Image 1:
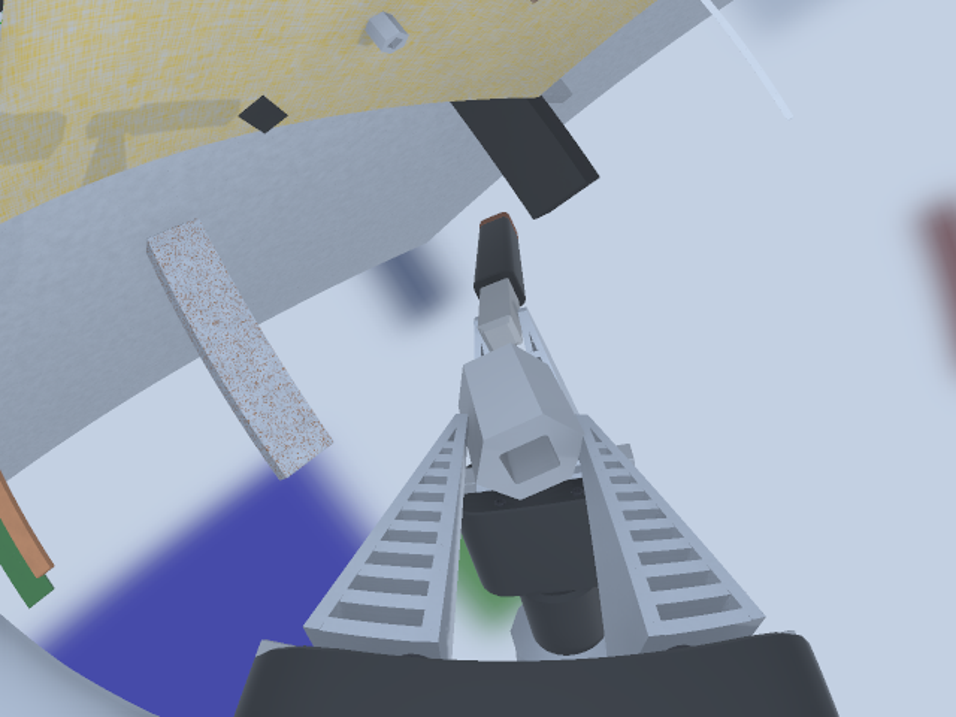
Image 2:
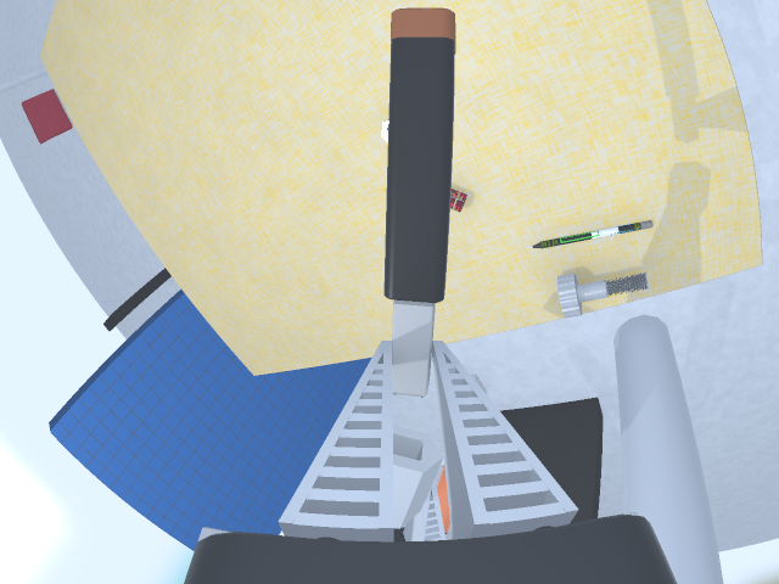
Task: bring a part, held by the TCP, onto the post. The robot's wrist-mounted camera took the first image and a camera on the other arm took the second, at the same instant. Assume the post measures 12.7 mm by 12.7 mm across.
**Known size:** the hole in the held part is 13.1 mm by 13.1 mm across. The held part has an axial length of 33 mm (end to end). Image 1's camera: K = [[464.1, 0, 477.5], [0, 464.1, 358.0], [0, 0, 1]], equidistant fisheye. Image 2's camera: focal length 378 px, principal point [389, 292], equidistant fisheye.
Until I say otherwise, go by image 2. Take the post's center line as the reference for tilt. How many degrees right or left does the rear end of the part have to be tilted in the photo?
12° right.

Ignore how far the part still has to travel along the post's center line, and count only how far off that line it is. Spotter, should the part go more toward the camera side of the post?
No

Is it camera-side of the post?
Yes.

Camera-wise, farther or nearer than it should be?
Nearer

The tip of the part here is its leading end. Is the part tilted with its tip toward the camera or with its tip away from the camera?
It's tilted 3° with its tip away from the camera.

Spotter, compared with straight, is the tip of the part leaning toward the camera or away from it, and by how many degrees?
Away from the camera, 3°
